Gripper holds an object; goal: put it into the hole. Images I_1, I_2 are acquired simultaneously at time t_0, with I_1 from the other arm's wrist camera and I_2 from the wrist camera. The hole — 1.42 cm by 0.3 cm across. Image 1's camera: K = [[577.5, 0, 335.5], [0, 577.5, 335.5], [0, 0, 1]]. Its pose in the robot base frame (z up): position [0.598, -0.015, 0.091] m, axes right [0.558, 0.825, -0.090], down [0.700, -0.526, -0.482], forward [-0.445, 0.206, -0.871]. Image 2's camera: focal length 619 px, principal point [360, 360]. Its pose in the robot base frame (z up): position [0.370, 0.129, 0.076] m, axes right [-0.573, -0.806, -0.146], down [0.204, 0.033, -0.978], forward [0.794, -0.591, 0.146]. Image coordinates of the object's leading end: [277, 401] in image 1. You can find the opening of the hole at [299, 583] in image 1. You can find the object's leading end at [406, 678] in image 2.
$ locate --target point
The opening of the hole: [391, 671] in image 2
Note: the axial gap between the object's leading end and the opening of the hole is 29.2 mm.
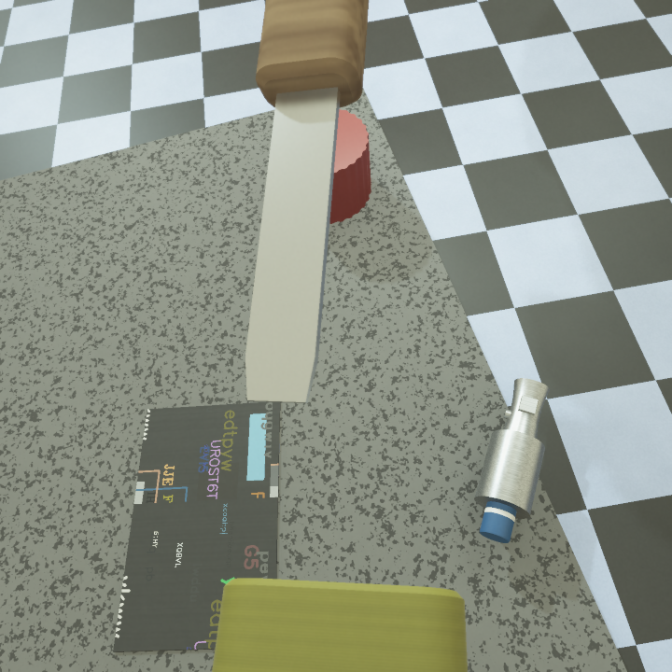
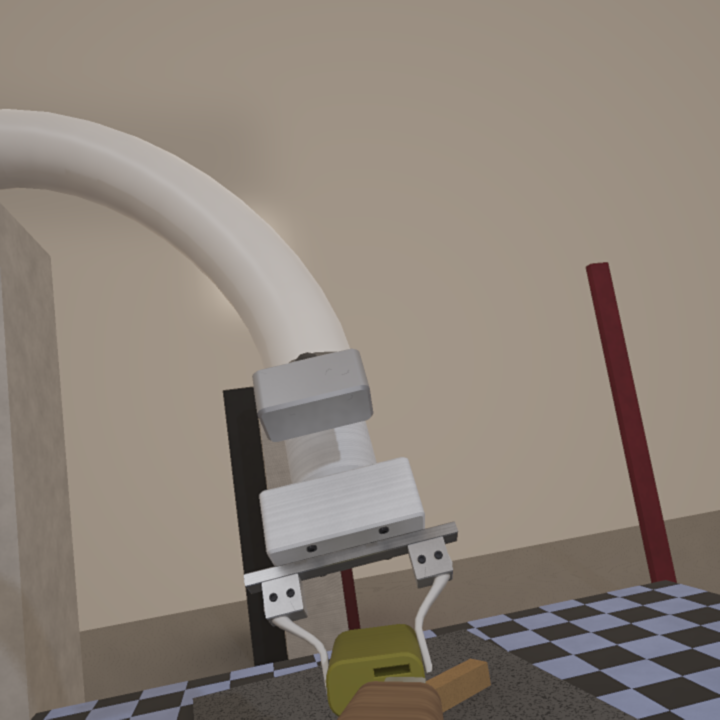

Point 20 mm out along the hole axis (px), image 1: [309, 463]
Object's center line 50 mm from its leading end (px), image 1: [301, 157]
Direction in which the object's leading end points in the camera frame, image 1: [-0.07, 0.96, -0.27]
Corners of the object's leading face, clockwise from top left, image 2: [390, 676], [422, 677], [422, 680], [390, 680]
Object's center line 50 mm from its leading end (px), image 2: [400, 702]
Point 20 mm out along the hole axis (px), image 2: [392, 690]
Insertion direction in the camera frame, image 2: [0.03, 0.14, 0.99]
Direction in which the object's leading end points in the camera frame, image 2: [0.10, 0.35, 0.93]
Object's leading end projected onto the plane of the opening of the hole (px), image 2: [403, 651]
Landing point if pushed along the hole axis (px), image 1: [256, 576]
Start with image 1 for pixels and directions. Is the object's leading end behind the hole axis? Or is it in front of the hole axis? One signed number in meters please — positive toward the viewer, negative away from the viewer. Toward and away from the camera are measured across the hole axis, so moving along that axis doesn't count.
0.0055
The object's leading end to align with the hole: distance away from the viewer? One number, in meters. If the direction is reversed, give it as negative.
0.0055
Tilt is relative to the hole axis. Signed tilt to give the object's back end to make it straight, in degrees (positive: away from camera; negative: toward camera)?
+13°
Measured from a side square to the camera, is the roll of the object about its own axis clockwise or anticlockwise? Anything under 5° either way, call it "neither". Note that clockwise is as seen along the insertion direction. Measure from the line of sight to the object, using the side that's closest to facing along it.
Clockwise
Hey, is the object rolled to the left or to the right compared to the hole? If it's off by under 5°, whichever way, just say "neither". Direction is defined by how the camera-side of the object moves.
Left
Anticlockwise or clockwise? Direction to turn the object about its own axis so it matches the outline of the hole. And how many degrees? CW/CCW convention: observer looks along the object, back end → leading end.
Anticlockwise, 7°
